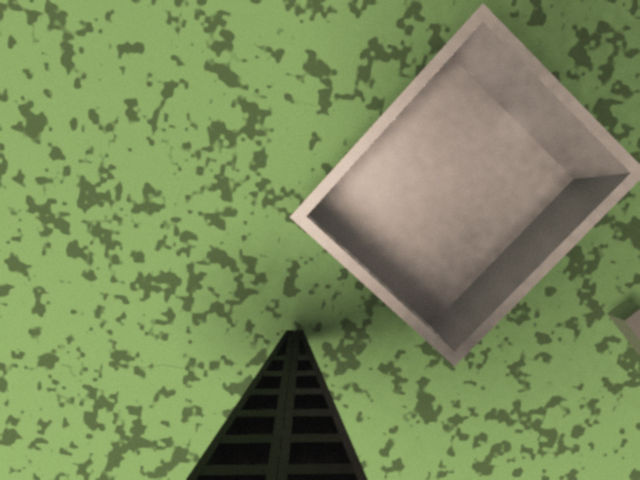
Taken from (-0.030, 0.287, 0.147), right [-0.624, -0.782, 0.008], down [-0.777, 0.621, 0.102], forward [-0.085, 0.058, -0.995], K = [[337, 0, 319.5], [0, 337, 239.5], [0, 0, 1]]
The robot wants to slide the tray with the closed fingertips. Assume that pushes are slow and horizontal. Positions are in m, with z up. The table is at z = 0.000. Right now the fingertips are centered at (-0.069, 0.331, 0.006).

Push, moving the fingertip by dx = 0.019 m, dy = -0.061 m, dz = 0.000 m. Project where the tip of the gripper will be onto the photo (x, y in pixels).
(380, 215)

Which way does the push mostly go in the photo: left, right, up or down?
up

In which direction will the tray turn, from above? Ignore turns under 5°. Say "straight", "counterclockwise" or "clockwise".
clockwise

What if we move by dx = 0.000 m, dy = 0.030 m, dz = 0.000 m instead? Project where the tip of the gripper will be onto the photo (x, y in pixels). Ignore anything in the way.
(241, 381)

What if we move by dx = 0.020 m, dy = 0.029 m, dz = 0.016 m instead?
(200, 361)
